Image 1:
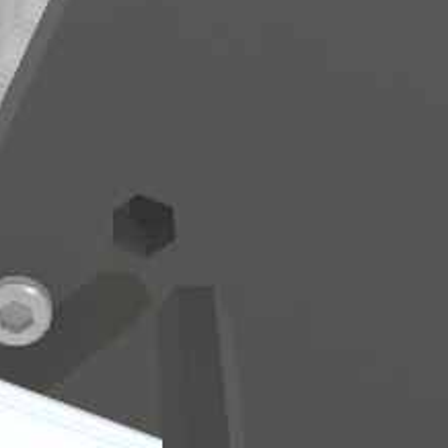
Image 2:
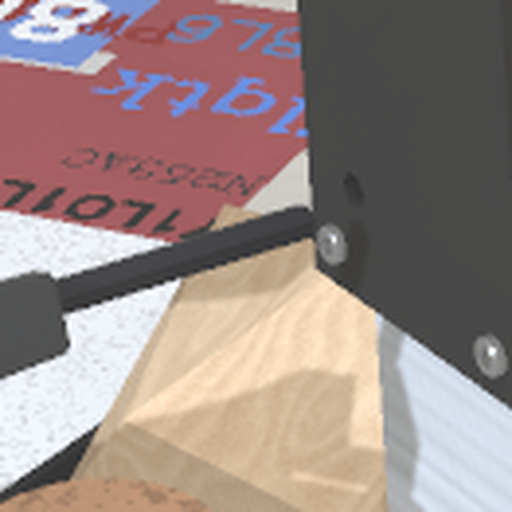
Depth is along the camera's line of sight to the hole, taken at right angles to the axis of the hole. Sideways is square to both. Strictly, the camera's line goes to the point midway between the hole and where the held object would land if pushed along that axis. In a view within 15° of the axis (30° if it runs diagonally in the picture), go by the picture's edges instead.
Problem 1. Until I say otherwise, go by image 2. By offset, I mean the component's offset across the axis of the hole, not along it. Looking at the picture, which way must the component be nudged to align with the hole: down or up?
Up
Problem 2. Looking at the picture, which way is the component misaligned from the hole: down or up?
Down
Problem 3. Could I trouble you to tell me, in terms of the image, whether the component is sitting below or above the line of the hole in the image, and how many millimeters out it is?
Below, 1.6 mm
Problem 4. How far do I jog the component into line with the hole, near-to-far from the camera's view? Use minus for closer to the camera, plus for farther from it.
+2.8 mm
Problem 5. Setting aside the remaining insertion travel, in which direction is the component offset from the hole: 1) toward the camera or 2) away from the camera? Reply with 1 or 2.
1
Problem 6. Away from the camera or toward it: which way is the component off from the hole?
toward
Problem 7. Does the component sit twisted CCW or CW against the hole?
It sits twisted 21° CCW.
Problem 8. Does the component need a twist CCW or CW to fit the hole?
It needs a 21° twist CW.
